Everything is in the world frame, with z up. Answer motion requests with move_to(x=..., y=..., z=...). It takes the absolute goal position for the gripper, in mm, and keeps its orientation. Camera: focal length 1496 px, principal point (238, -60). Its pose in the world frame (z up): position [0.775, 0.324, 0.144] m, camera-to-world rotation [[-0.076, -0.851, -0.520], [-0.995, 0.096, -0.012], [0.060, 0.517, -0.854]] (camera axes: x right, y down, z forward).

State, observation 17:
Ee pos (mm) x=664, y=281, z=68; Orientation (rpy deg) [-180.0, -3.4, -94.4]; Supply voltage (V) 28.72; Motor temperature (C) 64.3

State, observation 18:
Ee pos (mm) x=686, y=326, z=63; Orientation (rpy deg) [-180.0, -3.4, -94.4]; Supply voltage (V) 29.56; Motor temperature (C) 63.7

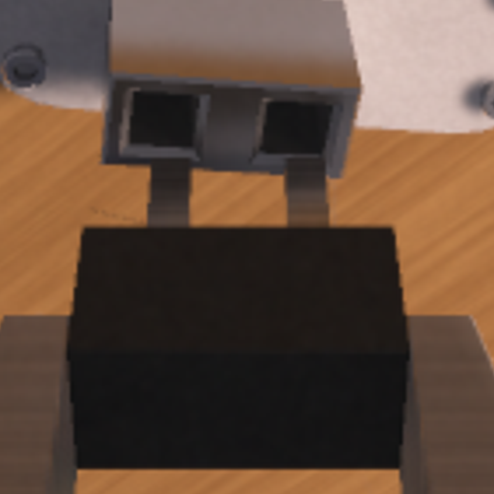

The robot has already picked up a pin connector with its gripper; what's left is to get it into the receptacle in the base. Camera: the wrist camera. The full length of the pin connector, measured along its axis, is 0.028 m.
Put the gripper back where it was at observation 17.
move_to(x=664, y=281, z=68)
